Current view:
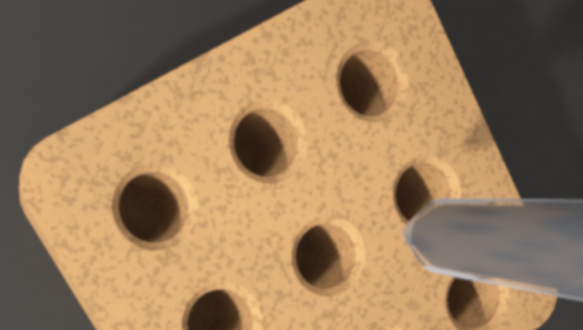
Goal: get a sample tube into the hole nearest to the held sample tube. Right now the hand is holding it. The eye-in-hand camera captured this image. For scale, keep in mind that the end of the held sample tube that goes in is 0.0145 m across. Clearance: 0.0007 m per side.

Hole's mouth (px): (328, 256)
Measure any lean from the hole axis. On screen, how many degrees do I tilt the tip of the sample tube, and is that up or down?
4°, down
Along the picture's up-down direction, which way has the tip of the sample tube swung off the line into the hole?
Upward
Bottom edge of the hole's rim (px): (328, 289)
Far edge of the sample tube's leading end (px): (417, 232)
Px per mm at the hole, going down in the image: 4.1
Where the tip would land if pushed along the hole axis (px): (352, 234)
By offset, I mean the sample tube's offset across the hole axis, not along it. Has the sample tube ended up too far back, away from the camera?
Yes
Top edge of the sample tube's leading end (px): (409, 223)
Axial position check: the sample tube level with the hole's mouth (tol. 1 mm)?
No
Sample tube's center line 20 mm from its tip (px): (466, 238)
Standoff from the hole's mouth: 26.9 mm
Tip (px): (409, 232)
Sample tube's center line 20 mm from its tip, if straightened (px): (466, 230)
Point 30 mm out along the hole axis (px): (389, 258)
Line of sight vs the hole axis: 24°
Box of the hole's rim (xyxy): [298, 223, 358, 289]
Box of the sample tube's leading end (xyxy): [401, 223, 417, 241]
